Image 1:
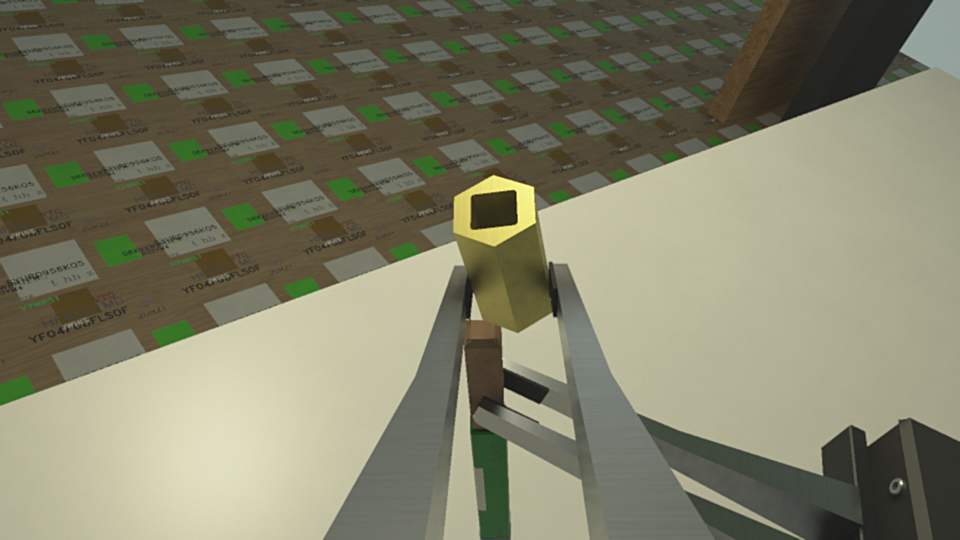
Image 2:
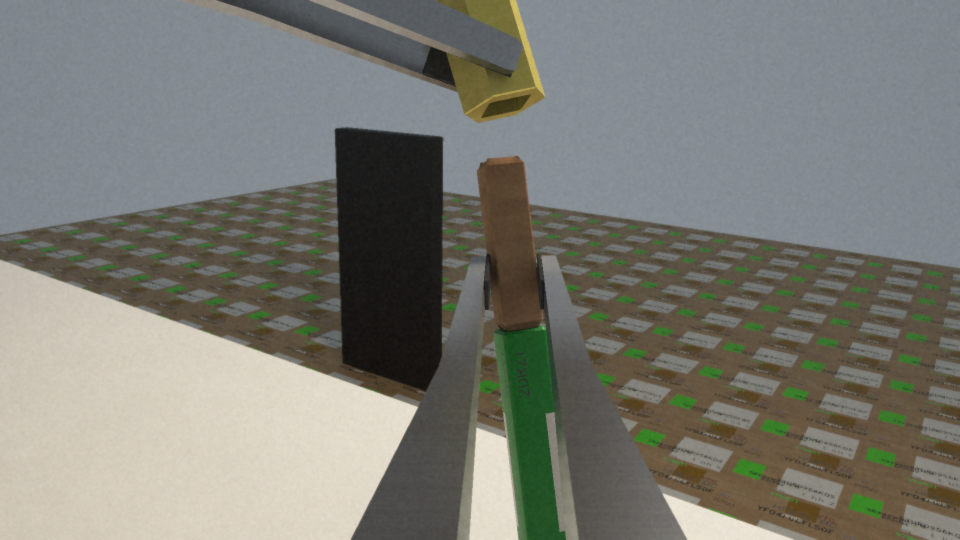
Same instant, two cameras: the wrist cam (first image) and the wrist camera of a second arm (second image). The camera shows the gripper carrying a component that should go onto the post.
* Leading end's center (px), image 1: (516, 299)
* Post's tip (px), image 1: (482, 329)
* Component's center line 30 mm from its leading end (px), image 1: (496, 220)
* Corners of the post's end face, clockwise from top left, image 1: (467, 318), (497, 317), (497, 341), (466, 341)
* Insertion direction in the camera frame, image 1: [0.04, 0.70, 0.71]
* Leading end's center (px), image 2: (505, 106)
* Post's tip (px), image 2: (499, 159)
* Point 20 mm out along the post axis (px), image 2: (489, 74)
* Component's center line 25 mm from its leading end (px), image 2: (474, 3)
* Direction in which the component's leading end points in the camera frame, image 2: [0.28, 0.96, -0.09]
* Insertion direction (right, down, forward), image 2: [0.12, 0.99, 0.01]
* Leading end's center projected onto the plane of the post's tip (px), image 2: (511, 152)
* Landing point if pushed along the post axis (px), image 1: (517, 327)

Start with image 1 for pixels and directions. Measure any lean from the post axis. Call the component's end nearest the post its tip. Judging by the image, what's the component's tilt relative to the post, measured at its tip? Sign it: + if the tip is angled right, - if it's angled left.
8°

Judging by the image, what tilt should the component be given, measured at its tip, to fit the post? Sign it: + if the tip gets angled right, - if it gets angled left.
-8°

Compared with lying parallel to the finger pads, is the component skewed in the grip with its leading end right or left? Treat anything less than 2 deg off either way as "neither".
Right

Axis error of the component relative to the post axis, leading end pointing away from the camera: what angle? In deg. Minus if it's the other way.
8

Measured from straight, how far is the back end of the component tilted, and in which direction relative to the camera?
8°, toward the camera
